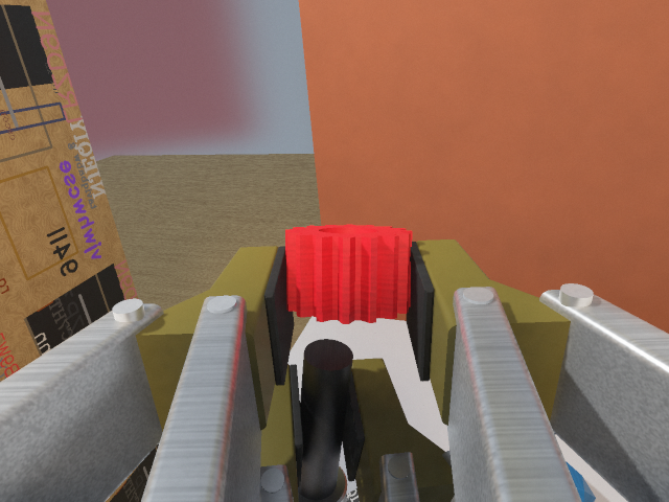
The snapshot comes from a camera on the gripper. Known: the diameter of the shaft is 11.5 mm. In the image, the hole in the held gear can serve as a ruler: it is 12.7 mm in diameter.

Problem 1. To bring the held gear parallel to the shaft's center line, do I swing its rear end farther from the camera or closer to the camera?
Closer
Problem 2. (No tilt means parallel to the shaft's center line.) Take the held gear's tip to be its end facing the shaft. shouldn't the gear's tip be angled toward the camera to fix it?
no
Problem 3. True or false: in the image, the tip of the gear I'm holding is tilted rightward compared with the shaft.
True
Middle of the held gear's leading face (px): (347, 304)
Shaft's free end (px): (328, 354)
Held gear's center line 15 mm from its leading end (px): (348, 236)
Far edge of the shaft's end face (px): (330, 339)
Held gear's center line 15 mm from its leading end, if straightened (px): (355, 242)
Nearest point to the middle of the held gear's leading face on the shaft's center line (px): (333, 304)
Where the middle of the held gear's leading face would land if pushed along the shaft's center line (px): (341, 354)
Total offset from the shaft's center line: 3.1 mm
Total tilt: 17.1 degrees
